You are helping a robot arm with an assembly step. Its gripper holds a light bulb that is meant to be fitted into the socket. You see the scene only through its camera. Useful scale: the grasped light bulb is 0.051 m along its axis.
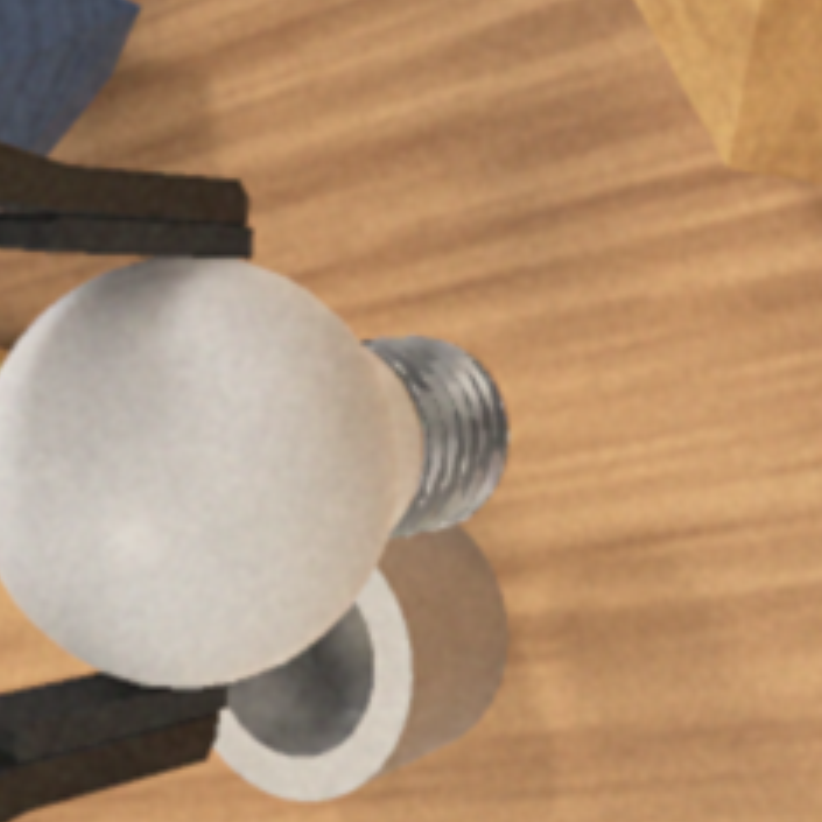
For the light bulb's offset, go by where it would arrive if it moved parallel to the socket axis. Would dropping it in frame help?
Yes

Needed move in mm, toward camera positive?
-24.4 mm
